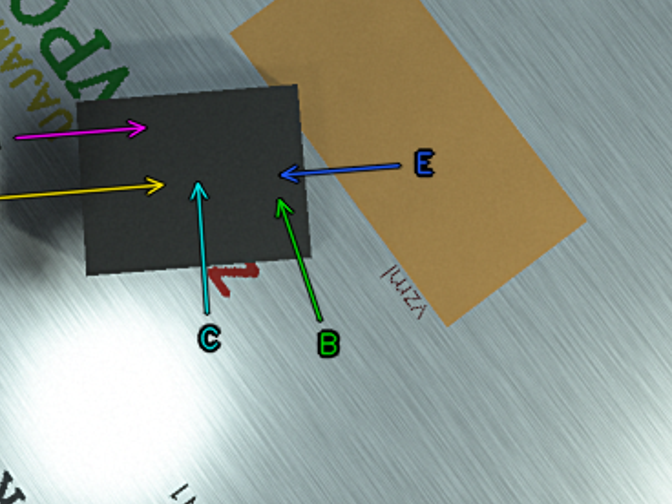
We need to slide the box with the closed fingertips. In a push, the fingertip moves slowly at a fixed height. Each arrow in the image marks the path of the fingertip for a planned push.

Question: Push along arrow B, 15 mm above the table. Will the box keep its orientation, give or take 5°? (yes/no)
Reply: no

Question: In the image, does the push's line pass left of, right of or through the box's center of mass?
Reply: Right of it

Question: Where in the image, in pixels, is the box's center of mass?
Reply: (196, 181)

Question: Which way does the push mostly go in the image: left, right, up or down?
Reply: up

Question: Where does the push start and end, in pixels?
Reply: From (320, 319) to (279, 200)
